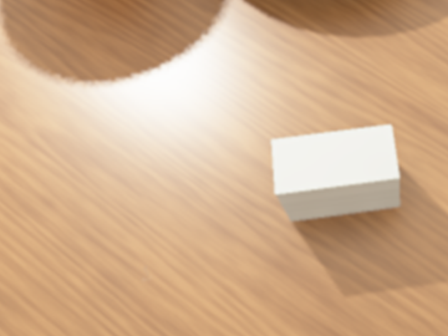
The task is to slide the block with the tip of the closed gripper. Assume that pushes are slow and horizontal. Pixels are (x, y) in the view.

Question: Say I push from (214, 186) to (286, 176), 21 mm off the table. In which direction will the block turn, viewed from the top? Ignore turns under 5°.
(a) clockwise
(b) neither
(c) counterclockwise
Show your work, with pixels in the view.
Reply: In the view, it goes mostly right.
The center of mass is at (339, 174). Projected to the push's height, it's at (337, 169).
The push's line passes through the center of mass.
Pushing right, through the center of mass, slides it with almost no turn.
Answer: b
